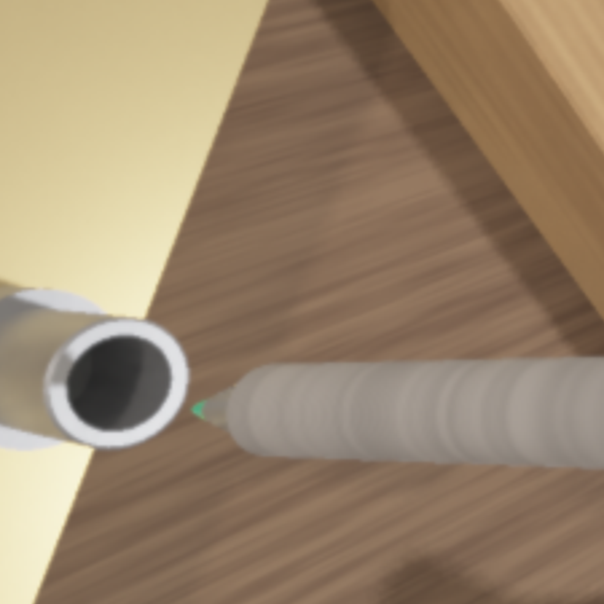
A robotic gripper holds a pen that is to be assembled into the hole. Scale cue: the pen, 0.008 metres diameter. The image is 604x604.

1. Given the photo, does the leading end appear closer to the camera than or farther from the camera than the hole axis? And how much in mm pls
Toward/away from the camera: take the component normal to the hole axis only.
3.7 mm farther

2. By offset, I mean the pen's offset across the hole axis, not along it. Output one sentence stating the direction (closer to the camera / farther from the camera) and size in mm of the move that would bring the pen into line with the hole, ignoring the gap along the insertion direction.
Move it 3.7 mm closer to the camera.

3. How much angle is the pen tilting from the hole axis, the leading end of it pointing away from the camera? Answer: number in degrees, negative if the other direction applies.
-4

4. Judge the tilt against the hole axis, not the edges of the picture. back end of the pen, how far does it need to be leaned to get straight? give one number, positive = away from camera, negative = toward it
-4°
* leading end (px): (196,409)
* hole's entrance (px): (120,383)
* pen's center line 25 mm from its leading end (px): (352,410)
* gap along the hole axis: 8.9 mm
